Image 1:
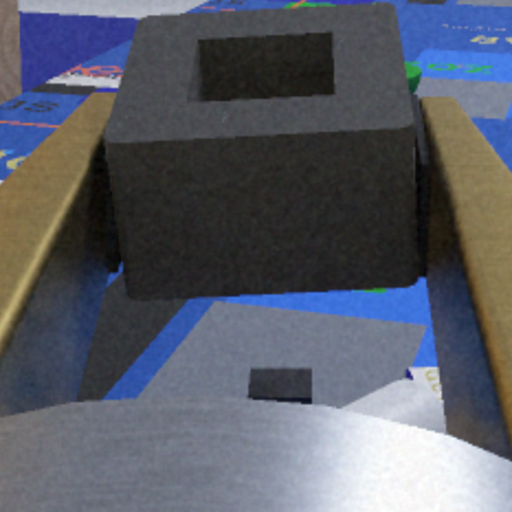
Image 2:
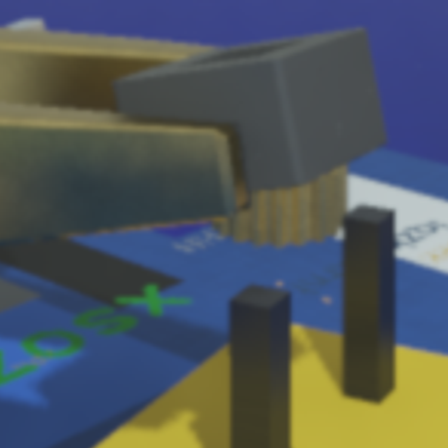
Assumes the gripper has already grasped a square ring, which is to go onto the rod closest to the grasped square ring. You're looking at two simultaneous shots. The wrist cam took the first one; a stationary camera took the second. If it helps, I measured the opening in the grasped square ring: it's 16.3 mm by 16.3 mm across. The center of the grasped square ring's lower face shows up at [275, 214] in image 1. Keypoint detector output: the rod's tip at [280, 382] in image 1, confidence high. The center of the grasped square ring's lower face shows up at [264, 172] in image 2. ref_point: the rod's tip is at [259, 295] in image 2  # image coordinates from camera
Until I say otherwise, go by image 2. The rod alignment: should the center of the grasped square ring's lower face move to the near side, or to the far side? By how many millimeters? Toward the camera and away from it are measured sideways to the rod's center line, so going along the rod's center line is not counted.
0.4 mm to the near side
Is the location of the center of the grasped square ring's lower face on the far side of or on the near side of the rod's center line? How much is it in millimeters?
0.4 mm to the far side
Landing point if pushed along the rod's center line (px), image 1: [274, 379]
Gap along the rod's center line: 21.6 mm
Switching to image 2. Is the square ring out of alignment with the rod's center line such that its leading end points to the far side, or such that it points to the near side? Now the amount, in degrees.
10 degrees to the near side
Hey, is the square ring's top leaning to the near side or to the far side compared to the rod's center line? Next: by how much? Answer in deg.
10 degrees to the far side
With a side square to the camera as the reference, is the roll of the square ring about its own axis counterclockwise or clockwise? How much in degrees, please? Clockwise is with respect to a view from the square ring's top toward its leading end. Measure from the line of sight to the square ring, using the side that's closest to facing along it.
31 degrees clockwise
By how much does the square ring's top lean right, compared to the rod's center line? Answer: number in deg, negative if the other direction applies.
-10
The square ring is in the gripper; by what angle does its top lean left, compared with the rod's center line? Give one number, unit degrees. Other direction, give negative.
10
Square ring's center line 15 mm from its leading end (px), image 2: [247, 84]
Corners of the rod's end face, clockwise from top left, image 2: [228, 299], [250, 283], [291, 291], [269, 308]
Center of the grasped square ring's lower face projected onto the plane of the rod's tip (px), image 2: [265, 294]
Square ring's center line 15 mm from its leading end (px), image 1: [266, 105]
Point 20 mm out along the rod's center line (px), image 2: [258, 182]
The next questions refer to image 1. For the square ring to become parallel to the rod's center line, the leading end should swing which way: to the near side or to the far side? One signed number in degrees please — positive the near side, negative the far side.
14
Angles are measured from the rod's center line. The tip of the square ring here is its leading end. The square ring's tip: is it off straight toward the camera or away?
Away, by 14°.
